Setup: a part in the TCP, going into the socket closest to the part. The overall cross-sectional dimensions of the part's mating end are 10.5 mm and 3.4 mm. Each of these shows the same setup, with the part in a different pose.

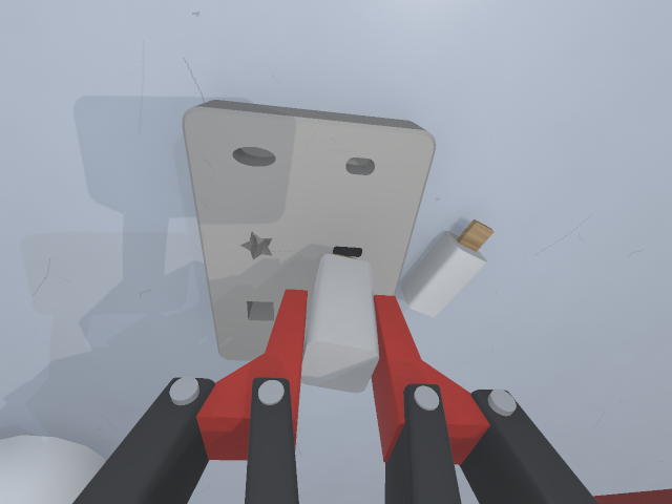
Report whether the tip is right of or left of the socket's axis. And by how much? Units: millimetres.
2 mm left

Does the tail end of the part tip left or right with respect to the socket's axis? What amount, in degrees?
5.8 deg left

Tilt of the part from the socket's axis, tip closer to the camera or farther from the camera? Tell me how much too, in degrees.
1.1 deg farther

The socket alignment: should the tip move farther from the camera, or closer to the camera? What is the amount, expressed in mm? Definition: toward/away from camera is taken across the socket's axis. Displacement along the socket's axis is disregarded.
0 mm
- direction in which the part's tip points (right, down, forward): [0.05, -0.54, 0.84]

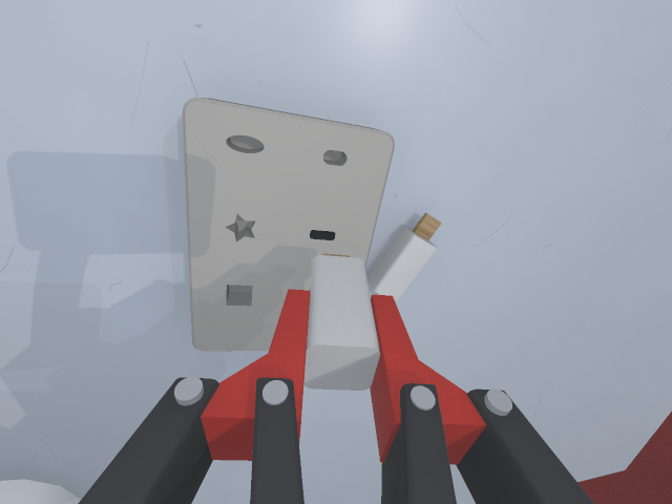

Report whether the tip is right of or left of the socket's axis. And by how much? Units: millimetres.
2 mm right

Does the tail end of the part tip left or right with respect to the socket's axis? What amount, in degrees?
11.1 deg left

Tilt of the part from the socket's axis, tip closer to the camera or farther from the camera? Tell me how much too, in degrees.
3.2 deg closer

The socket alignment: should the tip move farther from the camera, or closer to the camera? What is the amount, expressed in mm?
0 mm
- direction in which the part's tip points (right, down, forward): [-0.03, -0.55, 0.84]

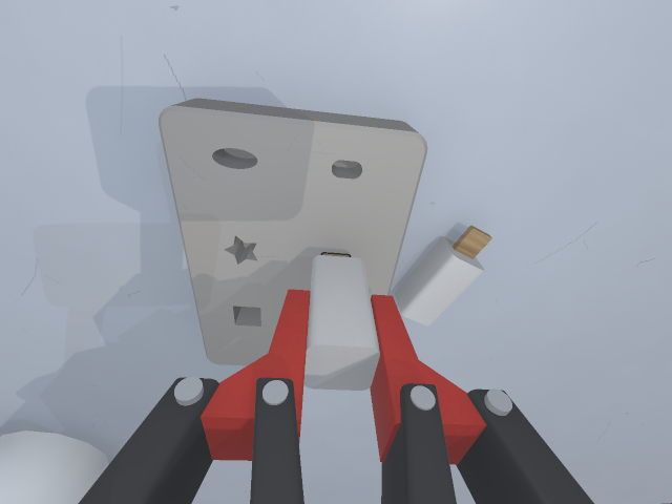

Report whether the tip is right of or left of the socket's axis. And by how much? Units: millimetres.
0 mm

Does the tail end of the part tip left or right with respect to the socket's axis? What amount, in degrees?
0.0 deg

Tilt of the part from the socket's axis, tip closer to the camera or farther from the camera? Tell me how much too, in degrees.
0.0 deg

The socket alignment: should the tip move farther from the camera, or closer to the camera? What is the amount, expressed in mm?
0 mm
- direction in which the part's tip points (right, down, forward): [-0.03, -0.55, 0.84]

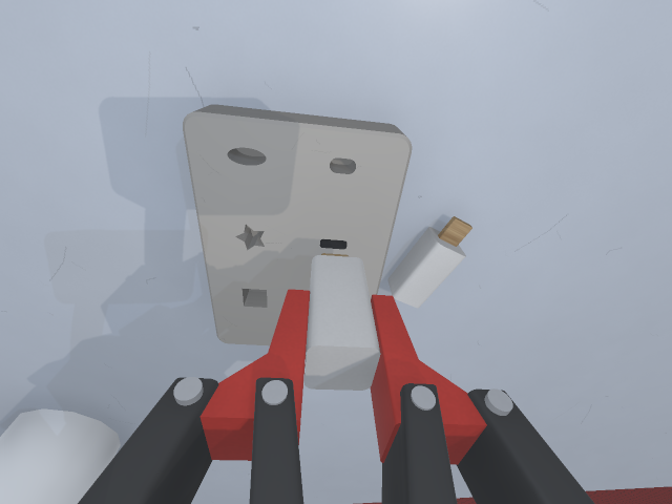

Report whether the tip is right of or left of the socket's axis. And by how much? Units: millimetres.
0 mm

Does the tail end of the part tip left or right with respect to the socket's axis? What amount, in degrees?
0.5 deg right

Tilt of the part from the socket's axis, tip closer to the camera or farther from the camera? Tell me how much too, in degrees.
0.5 deg closer

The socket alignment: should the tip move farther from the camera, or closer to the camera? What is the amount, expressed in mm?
4 mm farther
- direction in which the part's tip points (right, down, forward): [-0.03, -0.56, 0.83]

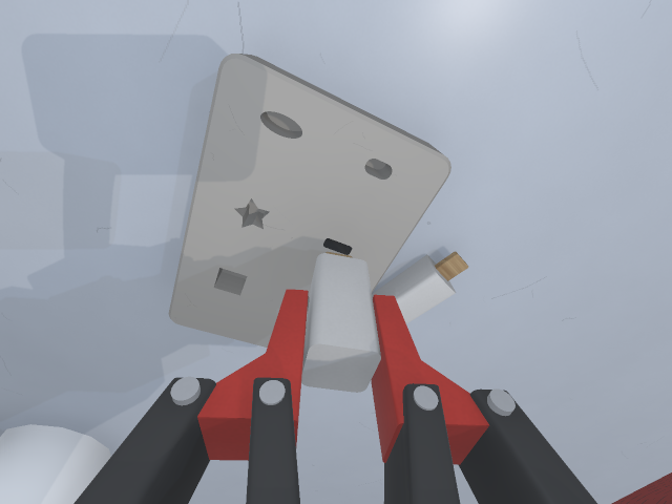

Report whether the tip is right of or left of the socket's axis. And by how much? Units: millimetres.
0 mm

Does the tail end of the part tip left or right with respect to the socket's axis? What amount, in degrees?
1.8 deg left

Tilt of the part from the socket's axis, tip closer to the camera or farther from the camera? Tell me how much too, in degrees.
1.3 deg closer

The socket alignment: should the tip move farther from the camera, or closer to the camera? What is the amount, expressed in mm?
0 mm
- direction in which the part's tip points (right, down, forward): [0.00, -0.56, 0.83]
